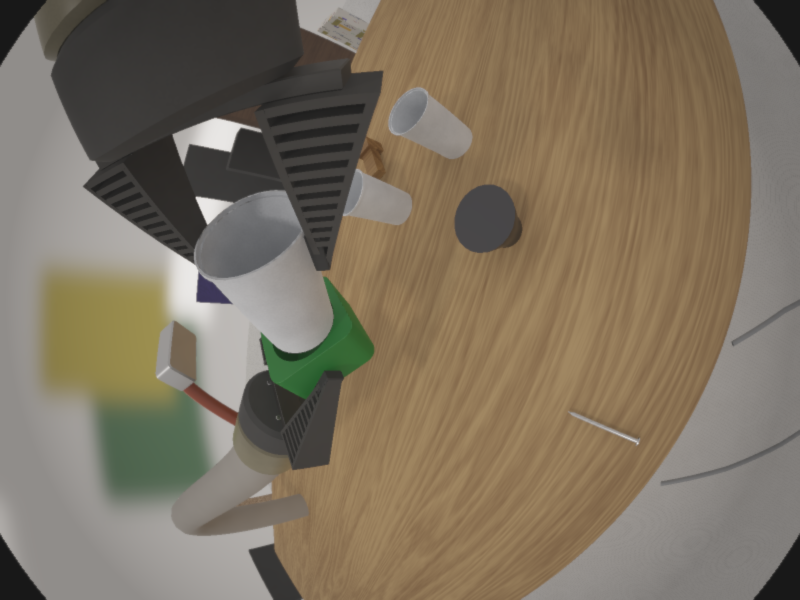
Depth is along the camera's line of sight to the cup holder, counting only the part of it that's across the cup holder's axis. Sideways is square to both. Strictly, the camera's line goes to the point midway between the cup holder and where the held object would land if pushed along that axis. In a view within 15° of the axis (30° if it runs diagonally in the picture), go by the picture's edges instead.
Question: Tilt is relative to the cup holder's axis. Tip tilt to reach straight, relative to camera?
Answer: 16° toward the camera.
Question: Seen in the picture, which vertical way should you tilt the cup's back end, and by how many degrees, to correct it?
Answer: Down, 9°
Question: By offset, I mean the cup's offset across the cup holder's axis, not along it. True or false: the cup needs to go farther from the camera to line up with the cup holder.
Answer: True
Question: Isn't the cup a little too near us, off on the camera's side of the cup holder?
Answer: Yes
